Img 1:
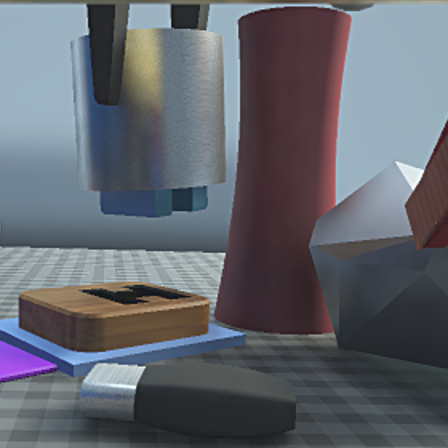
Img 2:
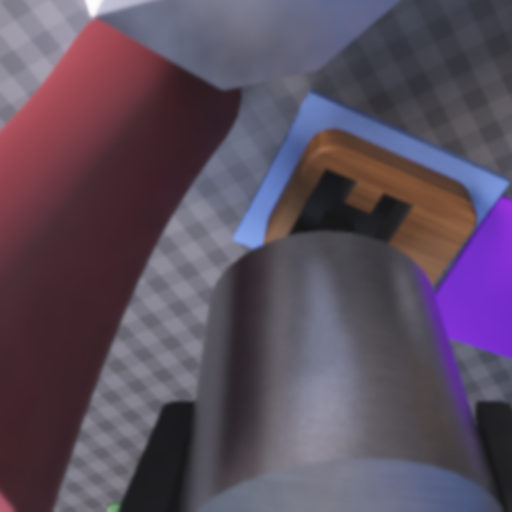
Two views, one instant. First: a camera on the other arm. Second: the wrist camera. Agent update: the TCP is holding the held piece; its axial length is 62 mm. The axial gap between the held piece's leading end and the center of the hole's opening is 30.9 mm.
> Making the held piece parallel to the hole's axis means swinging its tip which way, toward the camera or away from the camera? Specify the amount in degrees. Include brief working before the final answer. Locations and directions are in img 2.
If it were straight, the held piece would be seen about 43° from end-on
It's seen about 45° from end-on
Its back end leans 45 - 43 = 2° away from the camera, so its tip points toward the camera
=> Away, 2 degrees
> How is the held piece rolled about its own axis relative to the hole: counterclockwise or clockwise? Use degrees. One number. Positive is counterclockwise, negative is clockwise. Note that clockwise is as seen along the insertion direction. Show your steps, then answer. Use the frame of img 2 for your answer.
Across its tip, its midline runs from (272, 273) to (369, 291)
Matched to the hole, that would run from (275, 268) to (366, 296)
So it's rolled about 8° counterclockwise
=> +8
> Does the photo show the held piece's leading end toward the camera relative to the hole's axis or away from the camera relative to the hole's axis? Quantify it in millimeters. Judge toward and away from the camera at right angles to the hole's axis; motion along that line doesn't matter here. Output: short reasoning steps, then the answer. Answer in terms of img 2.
Img 2: tip at (321, 282), hole at (348, 223)
Img 1: tip at (154, 211), hole at (134, 293)
Let g be the gap along the axis, d the offset away from img 2's camera, and s the offset to the right in img 2
s ≈ -7.6 mm
In img 2 it looks 15.6 mm out along the axis: 0.6 g + 0.8 d + 0.03 s = 15.6
In img 1 it looks 31.3 mm out along the axis: 0.98 g + 0.08 d - 0.16 s = 31.3
Solving: g = 31.0 mm, d = -3.4 mm
=> Toward, 3.4 mm
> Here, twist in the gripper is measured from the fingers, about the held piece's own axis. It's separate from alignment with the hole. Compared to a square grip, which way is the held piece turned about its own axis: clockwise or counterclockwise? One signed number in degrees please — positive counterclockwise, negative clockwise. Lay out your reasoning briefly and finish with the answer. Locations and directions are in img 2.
Across its tip, its midline runs from (272, 273) to (369, 291)
Square in the fingers, that would run from (270, 286) to (372, 279)
So it's rolled about 19° clockwise
=> -19
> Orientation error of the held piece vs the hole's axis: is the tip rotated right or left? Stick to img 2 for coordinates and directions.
Left
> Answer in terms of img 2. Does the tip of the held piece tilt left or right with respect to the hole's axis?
Left
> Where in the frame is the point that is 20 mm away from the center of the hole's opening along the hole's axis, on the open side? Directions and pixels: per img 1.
(136, 240)
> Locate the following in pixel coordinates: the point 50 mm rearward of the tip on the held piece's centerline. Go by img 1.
(148, 76)
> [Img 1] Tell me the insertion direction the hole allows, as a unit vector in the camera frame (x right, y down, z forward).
[-0.03, 0.99, 0.10]
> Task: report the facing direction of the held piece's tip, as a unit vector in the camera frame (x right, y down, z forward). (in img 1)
[0.04, 0.99, 0.16]
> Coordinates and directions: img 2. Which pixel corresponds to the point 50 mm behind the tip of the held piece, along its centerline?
(338, 477)
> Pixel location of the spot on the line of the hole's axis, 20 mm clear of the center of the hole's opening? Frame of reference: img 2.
(349, 265)
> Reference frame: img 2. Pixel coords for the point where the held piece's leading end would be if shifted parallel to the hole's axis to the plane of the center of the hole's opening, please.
(324, 213)
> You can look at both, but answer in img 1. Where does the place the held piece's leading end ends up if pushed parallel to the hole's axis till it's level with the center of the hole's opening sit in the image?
(151, 291)
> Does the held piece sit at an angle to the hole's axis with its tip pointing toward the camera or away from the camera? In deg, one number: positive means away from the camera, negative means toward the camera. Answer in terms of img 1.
+4
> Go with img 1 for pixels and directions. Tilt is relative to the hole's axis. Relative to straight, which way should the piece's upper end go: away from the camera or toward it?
Its upper end should go away from the camera.
